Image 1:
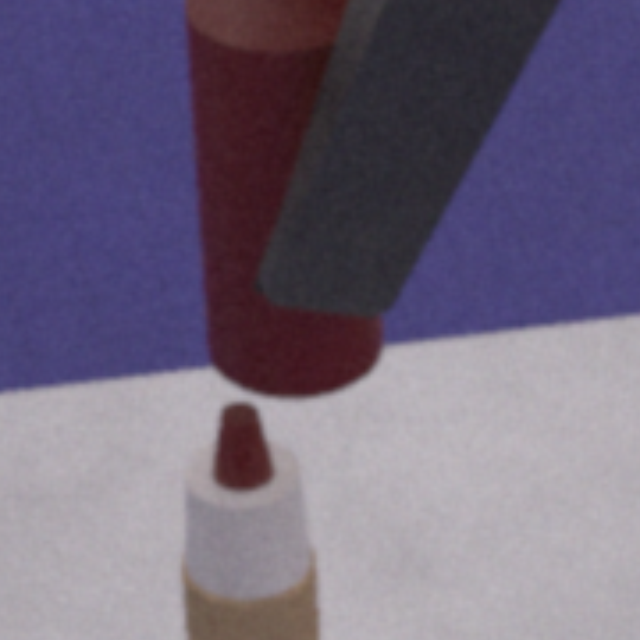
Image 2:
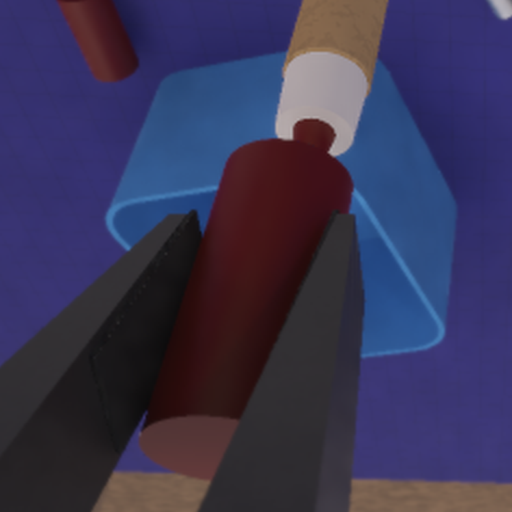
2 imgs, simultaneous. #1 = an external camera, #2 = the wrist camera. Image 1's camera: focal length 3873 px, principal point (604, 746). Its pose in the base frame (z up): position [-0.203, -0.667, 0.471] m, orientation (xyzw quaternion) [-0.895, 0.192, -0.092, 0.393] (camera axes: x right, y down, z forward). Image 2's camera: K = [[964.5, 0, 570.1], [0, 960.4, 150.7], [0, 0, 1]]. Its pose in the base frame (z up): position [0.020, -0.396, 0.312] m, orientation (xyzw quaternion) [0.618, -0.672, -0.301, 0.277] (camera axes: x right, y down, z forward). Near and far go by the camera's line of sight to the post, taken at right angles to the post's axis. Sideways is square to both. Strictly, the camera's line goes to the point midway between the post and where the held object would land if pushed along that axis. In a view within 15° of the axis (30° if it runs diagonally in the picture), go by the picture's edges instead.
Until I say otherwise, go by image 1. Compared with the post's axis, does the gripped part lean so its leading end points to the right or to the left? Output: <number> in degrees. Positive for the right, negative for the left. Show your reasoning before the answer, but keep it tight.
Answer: Leading end at (295, 348)
30 mm back along its center line: (284, 114)
If it were straight, that would be at (284, 114)
The difference has a component of 0.0 px to the right
At about 9.67 px/mm, that's 0.0 / 9.67 = 0.0 mm
Its rear end leans asin(0.0 / 30) = 0° that way
Final answer: 0
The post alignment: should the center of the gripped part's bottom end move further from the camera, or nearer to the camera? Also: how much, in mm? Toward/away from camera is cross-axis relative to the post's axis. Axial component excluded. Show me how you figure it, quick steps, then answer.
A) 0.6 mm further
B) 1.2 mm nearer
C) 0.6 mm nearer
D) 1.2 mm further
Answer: Image 1: leading end at (295, 348), post at (239, 412)
Image 2: leading end at (290, 179), post at (305, 170)
Let g be the gap along the axis, d the offset away from image 1's camera, and s the offset to the right in image 1
s ≈ 6.5 mm
In image 1 it looks 6.7 mm out along the axis: 0.79 g + 0.61 d - 0.01 s = 6.7
In image 2 it looks -1.8 mm across the axis (right is positive): -0.99 d - 0.1 s = -1.8
Solving: g = 7.7 mm, d = 1.2 mm
Final answer: B
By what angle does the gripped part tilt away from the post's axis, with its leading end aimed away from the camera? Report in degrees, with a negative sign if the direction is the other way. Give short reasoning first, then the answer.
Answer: If it were straight, the gripped part would be seen about 54° from end-on
It's seen about 54° from end-on
Its rear end leans 54 - 54 = 0°
Final answer: 0
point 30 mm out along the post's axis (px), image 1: (225, 184)
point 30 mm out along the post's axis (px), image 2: (266, 329)
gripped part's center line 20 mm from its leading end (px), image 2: (262, 289)
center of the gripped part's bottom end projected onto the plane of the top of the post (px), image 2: (299, 142)
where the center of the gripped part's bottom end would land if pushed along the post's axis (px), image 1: (298, 403)
